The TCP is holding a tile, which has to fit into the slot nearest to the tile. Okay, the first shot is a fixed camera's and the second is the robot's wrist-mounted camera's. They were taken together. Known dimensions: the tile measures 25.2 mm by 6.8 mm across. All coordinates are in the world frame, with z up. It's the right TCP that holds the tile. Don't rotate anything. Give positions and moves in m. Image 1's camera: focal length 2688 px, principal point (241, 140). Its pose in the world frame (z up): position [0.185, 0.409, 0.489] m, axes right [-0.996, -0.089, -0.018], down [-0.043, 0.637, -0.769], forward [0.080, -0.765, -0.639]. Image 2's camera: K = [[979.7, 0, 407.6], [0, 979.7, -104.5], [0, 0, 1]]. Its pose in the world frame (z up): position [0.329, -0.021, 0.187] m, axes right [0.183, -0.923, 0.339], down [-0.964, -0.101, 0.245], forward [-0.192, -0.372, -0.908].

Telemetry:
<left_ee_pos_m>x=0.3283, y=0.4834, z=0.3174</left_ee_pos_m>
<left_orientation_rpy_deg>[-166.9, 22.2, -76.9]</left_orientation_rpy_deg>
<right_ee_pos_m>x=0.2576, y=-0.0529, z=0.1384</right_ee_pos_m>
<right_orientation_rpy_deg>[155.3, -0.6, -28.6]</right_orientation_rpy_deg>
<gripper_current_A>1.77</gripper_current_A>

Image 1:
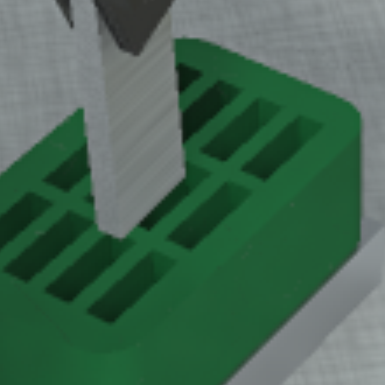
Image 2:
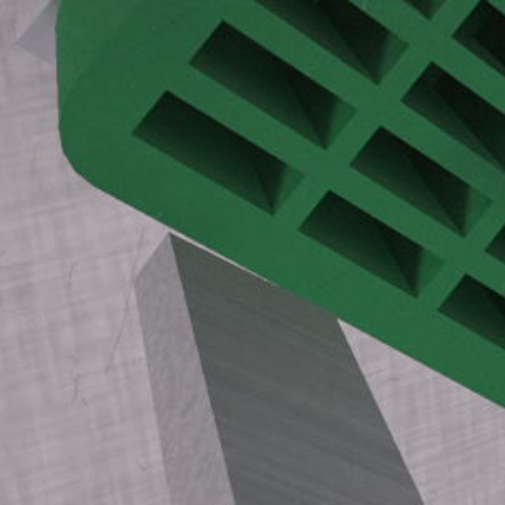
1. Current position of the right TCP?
x=0.2576, y=-0.0529, z=0.1384
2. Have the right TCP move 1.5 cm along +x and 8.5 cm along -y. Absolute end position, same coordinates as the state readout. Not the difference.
x=0.2726, y=-0.1379, z=0.1384
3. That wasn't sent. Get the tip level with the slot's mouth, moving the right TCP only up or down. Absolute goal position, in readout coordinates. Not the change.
x=0.2576, y=-0.0529, z=0.1103
